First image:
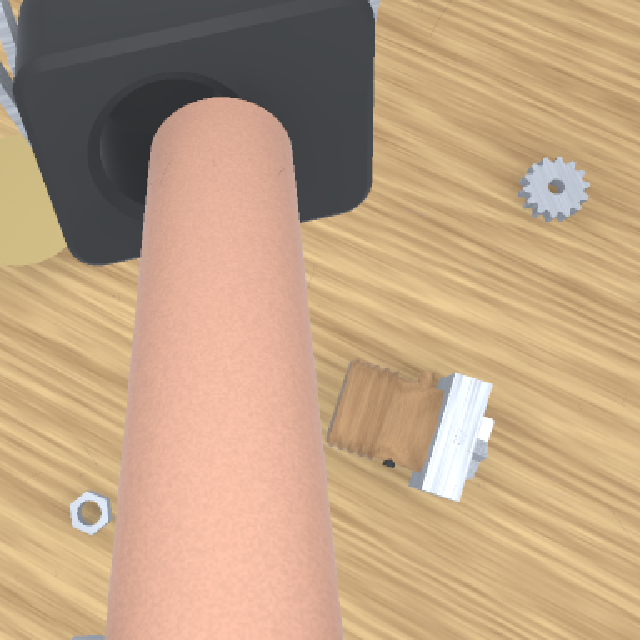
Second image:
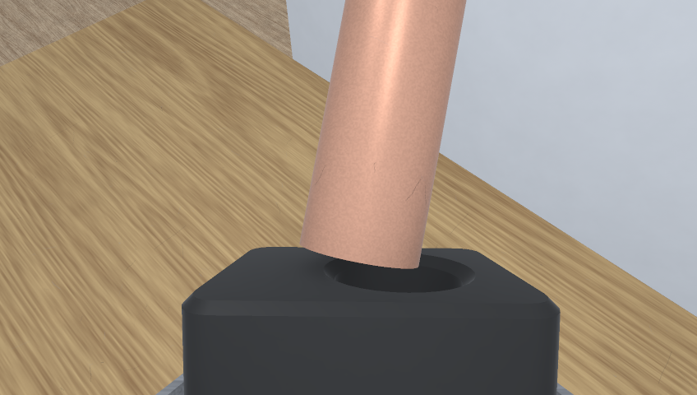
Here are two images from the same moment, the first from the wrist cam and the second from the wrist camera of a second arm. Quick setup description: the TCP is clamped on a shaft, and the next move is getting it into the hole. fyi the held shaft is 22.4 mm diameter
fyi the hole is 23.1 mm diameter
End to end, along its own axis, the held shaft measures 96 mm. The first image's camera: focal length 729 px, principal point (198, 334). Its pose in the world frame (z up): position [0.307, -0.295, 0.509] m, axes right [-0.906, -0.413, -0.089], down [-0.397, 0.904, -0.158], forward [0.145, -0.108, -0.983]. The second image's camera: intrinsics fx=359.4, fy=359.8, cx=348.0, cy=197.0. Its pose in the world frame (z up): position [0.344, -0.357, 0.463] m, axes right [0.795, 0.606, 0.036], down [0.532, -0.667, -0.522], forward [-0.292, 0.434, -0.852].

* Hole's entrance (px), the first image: (173, 154)
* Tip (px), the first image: (221, 160)
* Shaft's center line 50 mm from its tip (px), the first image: (222, 433)
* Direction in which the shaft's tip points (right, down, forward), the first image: [0.02, -0.78, 0.63]
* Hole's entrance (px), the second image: (397, 268)
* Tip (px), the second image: (358, 253)
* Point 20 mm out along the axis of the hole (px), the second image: (398, 158)
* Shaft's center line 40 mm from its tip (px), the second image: (397, 45)
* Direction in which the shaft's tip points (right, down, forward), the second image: [-0.18, 0.98, -0.02]
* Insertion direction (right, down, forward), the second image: [0.00, 1.00, 0.07]
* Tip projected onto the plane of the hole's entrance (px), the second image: (358, 266)
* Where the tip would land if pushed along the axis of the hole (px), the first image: (218, 152)
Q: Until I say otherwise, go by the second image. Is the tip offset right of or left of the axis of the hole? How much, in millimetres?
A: Left, 7 mm
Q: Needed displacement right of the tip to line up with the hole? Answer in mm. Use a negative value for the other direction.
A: 7
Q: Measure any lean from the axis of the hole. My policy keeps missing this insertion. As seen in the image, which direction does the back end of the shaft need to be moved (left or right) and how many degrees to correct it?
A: Left, 9.8 degrees
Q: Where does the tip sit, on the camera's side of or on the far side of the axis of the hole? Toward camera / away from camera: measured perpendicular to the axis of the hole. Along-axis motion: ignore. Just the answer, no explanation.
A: Far side
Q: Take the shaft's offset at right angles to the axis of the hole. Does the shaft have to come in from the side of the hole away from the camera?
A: Yes
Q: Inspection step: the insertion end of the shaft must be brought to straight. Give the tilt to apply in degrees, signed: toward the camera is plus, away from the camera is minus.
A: -6.0°
